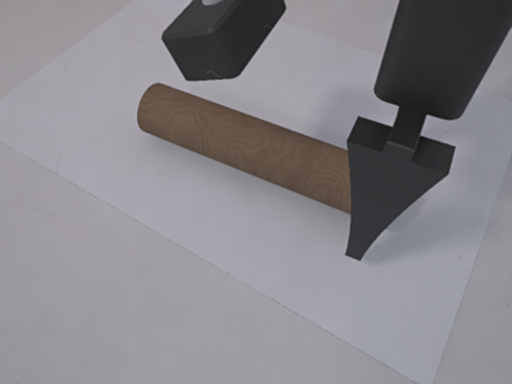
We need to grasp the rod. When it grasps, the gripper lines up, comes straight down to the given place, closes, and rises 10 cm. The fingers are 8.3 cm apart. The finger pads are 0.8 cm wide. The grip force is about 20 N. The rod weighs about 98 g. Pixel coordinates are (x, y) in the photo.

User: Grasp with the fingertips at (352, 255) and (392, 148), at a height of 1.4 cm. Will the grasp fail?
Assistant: No
